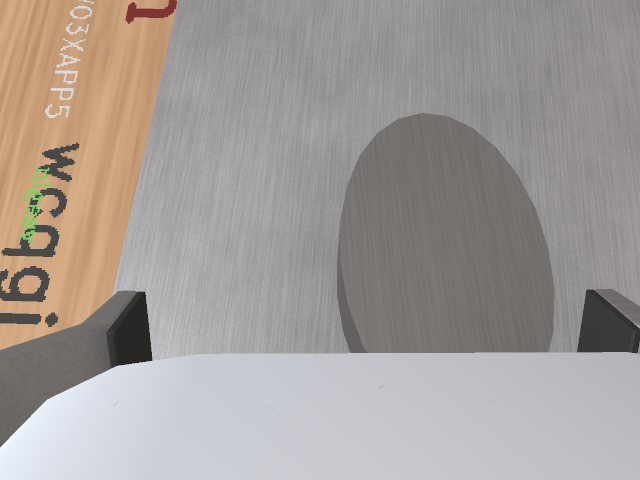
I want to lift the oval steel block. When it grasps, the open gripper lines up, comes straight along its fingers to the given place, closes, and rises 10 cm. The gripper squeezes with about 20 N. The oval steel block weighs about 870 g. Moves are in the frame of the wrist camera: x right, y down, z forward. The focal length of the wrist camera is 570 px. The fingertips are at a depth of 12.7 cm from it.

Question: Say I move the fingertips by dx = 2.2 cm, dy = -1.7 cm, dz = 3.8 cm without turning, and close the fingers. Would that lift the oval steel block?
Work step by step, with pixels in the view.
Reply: Open fingertips: [265, 257] and [594, 256]
Their height above the table: 1.3 cm
Way in: clear.
The fingers overlap it by 3.3 cm from their tips.
Width at the pads: 5.3 cm
Once gripped, the pads press on it head-on.
Weight: about 870 g
Center of mass: [433, 274]
The pads can hold that.
Answer: Yes

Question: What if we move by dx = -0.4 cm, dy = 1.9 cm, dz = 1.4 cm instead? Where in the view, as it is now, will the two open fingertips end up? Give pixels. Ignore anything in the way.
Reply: [152, 405] and [536, 403]
